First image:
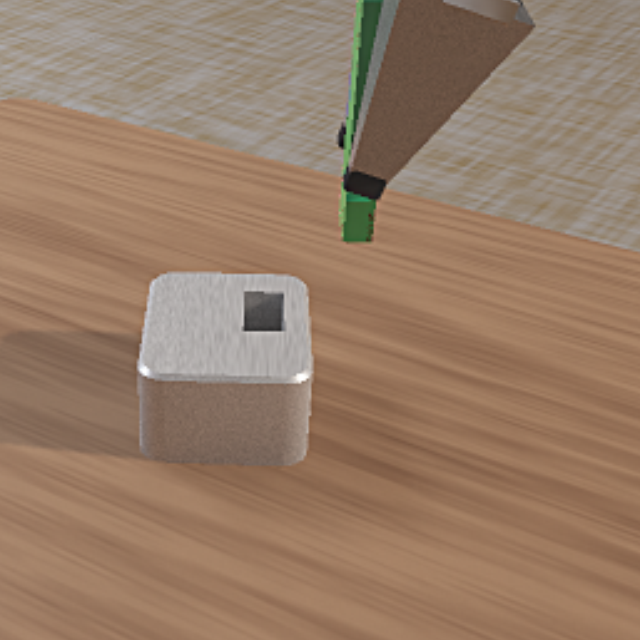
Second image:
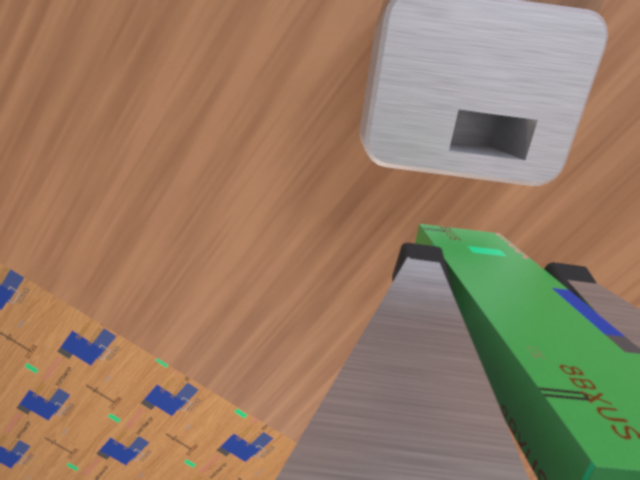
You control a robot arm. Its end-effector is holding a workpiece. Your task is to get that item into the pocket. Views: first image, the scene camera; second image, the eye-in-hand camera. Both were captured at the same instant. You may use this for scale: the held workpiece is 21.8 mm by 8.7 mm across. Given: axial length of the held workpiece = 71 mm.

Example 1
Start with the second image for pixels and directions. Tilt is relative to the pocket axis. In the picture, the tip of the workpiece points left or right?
left
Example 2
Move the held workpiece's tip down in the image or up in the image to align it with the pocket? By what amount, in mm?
Up, 23.9 mm
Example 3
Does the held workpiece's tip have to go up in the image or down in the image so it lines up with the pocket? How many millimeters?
Up, 23.9 mm
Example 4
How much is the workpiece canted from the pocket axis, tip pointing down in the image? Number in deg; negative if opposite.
-1
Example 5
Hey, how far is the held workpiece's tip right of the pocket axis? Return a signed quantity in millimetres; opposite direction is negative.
-20.5
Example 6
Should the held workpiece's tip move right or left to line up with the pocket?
Right
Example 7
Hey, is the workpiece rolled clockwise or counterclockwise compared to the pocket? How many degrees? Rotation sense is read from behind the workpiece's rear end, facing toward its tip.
0°
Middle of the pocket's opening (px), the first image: (263, 311)
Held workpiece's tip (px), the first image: (355, 228)
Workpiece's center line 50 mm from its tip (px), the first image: (369, 64)
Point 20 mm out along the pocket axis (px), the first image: (266, 257)
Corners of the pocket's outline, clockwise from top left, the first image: (244, 291), (283, 292), (284, 331), (243, 330)
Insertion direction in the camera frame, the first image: [0.01, 0.82, 0.58]
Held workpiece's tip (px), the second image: (455, 243)
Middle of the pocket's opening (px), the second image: (492, 135)
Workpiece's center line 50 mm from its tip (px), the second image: (564, 369)
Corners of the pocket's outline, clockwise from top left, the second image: (458, 109), (538, 119), (525, 160), (448, 150)
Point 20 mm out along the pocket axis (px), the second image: (517, 143)
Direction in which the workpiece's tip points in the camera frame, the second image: [-0.01, -0.37, 0.93]
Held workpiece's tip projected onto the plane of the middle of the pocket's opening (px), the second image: (424, 203)
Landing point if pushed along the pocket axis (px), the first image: (344, 339)
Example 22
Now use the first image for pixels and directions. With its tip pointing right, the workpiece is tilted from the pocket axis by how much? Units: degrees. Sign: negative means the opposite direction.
0
